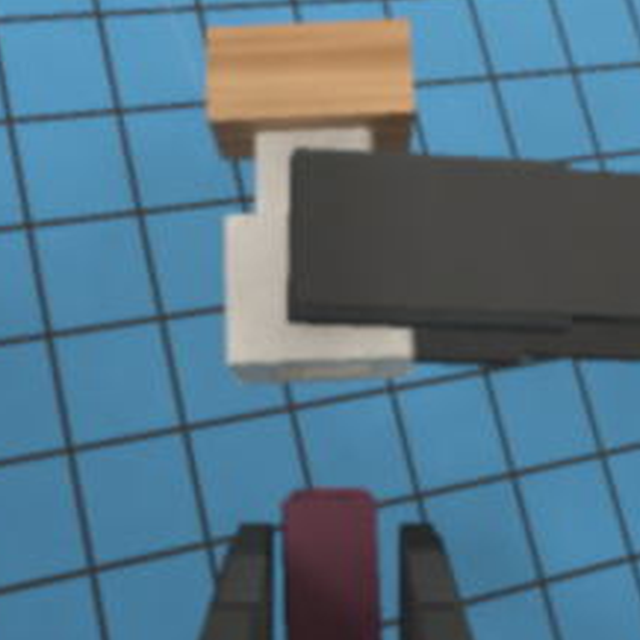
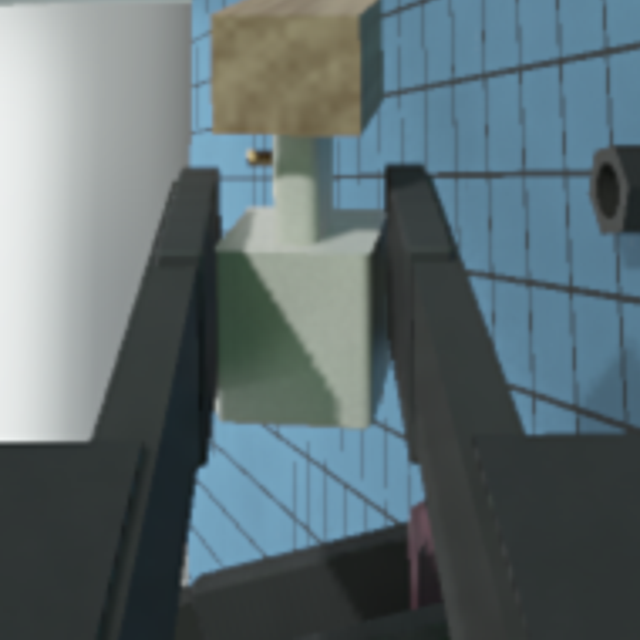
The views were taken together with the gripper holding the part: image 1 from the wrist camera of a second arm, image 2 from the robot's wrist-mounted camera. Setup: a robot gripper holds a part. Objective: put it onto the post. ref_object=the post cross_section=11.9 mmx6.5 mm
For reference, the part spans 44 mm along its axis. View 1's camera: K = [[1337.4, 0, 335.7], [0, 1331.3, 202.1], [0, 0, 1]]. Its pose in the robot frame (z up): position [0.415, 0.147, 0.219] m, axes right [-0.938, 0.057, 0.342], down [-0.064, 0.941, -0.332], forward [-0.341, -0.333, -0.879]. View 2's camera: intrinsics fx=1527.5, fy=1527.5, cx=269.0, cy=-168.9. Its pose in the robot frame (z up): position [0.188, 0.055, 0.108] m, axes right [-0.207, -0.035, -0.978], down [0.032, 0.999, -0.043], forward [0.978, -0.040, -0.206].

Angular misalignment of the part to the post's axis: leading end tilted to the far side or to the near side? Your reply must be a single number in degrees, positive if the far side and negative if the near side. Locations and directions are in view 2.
-0.2
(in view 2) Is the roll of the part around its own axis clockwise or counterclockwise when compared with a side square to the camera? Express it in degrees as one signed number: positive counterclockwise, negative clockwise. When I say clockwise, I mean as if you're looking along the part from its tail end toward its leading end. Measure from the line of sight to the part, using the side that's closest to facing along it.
-8.4
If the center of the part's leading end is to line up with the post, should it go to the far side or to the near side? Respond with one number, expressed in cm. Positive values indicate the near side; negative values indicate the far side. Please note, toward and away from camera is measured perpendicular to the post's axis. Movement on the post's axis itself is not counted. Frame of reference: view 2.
0.13
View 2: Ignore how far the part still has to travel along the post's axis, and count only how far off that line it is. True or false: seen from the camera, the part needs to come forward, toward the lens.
True
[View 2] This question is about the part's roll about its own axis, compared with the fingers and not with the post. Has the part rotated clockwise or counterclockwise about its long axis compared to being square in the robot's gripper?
clockwise
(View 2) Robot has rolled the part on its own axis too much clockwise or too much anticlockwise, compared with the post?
clockwise
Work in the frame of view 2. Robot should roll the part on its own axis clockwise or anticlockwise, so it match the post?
anticlockwise
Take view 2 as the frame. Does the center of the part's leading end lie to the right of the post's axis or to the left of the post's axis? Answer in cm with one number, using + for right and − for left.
-1.47
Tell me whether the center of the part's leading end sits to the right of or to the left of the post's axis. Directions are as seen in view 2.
left
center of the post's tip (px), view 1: (327, 488)
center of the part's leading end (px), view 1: (322, 371)
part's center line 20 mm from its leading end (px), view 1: (316, 217)
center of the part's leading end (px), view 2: (307, 391)
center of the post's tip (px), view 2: (441, 515)
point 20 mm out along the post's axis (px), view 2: (437, 334)
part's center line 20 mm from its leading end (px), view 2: (305, 214)
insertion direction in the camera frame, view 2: [0.02, 1.00, -0.03]
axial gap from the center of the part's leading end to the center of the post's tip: 1.32 cm
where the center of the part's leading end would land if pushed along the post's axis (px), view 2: (310, 509)
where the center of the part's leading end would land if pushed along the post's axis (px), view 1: (326, 479)
